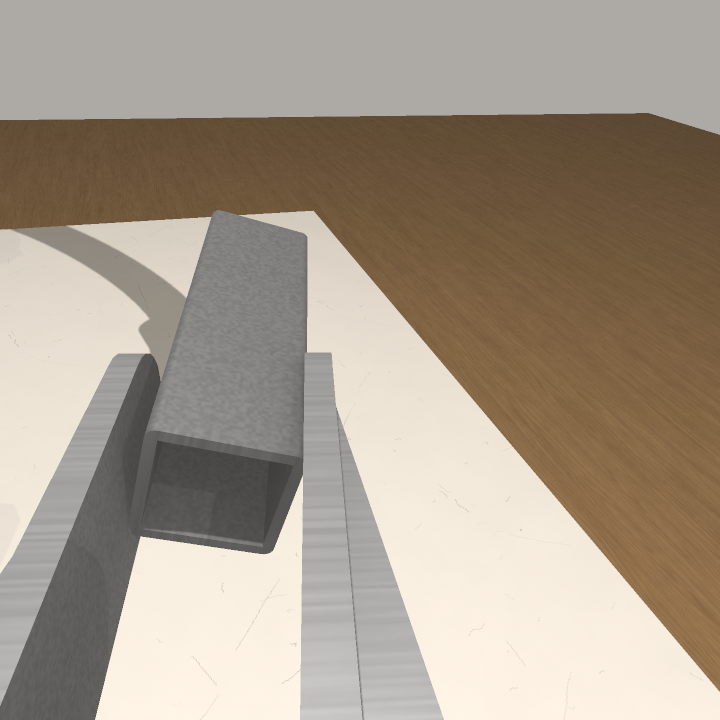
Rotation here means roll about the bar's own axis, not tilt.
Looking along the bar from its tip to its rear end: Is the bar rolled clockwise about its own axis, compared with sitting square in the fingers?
No
